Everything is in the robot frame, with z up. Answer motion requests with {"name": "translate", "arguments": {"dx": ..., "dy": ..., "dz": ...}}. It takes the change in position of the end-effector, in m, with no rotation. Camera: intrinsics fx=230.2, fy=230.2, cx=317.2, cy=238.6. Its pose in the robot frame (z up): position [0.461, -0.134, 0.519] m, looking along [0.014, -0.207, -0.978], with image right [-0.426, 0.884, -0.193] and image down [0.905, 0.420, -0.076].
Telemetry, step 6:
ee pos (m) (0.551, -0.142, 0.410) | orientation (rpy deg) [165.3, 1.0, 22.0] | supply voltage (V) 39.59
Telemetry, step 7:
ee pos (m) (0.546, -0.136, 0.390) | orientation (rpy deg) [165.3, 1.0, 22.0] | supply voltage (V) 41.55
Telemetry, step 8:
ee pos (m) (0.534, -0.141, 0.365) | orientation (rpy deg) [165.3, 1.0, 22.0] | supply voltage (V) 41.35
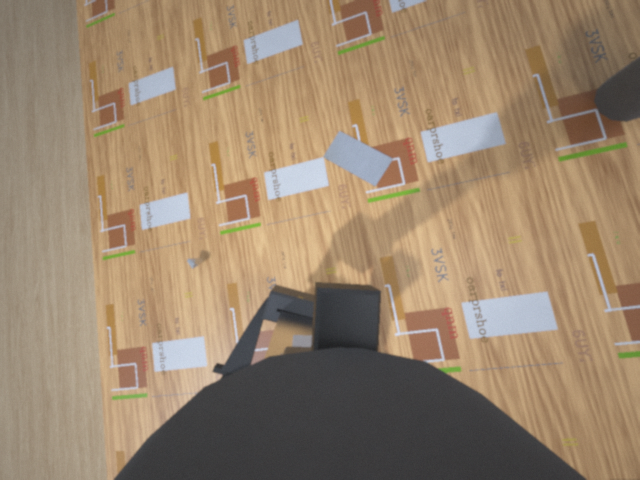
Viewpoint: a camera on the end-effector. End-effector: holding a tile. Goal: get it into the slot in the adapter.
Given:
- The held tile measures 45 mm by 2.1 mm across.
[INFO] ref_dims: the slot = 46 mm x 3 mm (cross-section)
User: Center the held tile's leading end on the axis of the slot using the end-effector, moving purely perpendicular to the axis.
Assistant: {"name": "translate", "arguments": {"dx": 0.001, "dy": -0.003, "dz": 0.001}}
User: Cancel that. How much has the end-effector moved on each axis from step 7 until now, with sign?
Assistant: (-0.012, -0.005, -0.025)
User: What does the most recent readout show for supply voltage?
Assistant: 41.35 V
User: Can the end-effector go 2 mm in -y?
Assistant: {"name": "translate", "arguments": {"dx": 0.000, "dy": -0.002, "dz": 0.000}}
